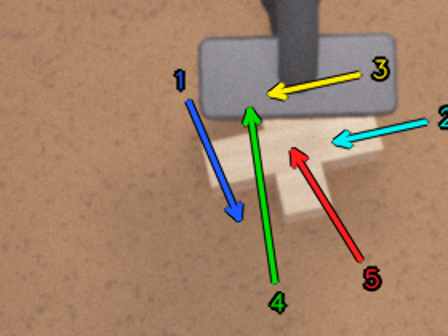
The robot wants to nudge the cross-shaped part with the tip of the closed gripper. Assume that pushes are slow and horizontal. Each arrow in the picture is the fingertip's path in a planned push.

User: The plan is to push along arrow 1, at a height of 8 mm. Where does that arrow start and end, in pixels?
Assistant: From (189, 102) to (238, 218)

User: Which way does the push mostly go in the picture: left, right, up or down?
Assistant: down

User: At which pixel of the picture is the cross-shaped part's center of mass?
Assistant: (292, 151)

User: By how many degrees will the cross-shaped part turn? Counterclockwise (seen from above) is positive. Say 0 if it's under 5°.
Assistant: 48
